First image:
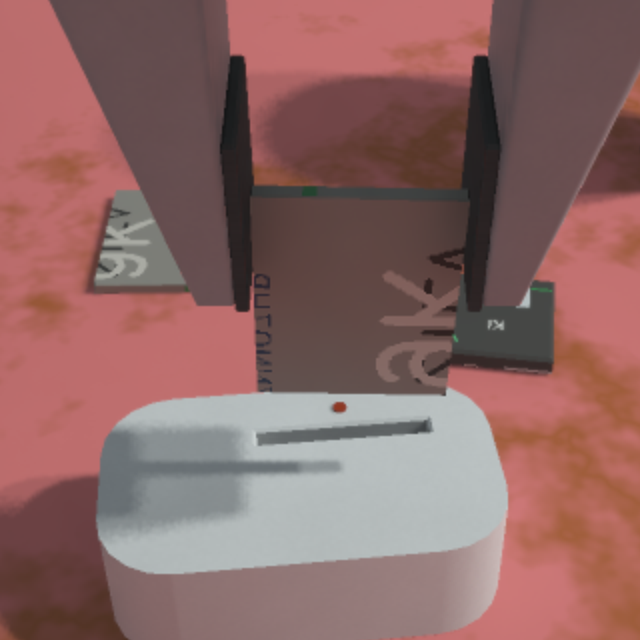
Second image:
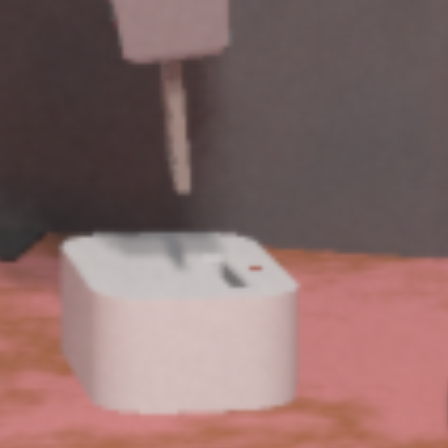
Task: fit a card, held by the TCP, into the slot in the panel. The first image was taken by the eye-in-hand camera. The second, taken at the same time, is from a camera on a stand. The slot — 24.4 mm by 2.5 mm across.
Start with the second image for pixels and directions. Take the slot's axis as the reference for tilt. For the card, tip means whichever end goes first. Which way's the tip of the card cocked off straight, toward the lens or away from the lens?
Away
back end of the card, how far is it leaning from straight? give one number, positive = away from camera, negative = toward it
-2°
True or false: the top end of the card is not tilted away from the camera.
True
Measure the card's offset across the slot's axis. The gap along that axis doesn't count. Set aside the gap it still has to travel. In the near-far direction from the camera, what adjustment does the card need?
Move it farther from the camera.
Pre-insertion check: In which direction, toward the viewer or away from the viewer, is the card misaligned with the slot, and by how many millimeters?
Toward the viewer, 1.6 mm
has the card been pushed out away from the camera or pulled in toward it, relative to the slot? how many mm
pulled in toward the camera, 1.6 mm
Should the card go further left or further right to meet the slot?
right
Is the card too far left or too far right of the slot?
left
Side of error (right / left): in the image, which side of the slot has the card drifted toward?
Left
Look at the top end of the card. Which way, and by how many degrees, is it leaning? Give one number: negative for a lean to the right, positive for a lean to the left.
+5°
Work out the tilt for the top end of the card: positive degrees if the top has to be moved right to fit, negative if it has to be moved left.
+5°
